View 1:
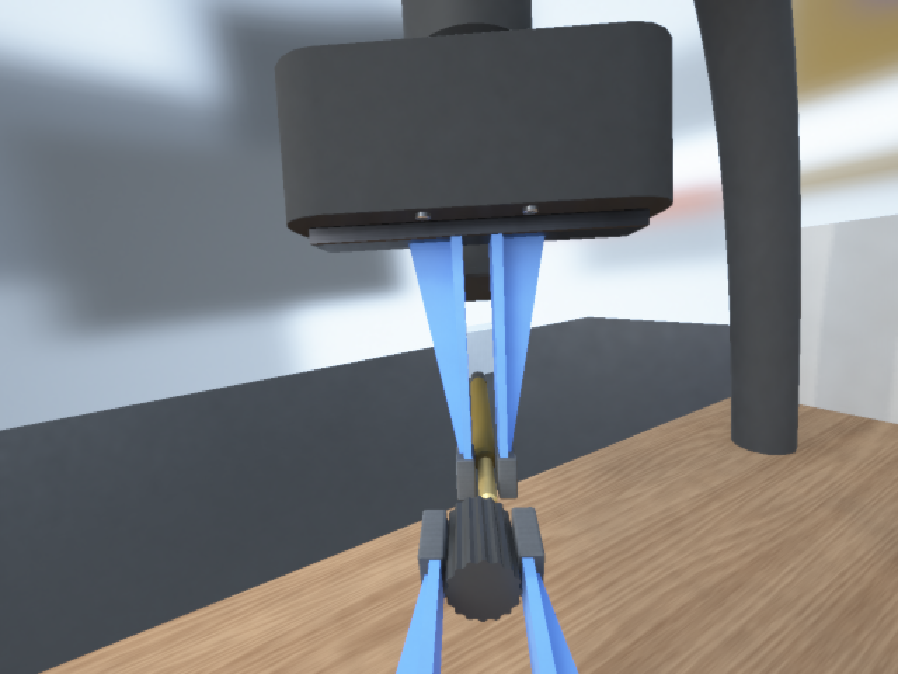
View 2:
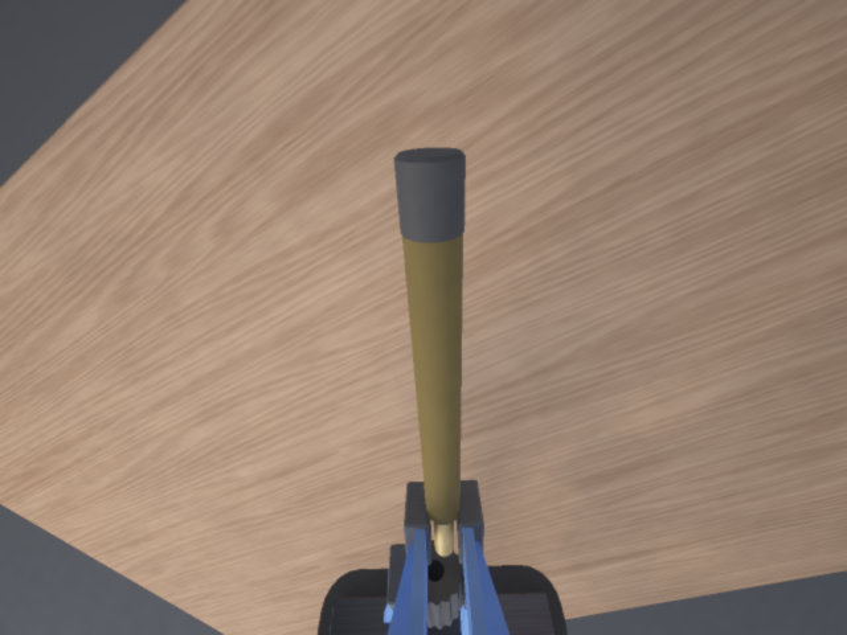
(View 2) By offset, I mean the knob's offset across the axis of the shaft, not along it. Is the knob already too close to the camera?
Yes
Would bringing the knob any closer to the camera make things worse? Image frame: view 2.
Yes
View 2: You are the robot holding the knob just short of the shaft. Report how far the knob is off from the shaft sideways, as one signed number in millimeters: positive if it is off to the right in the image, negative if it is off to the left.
-3.7 mm
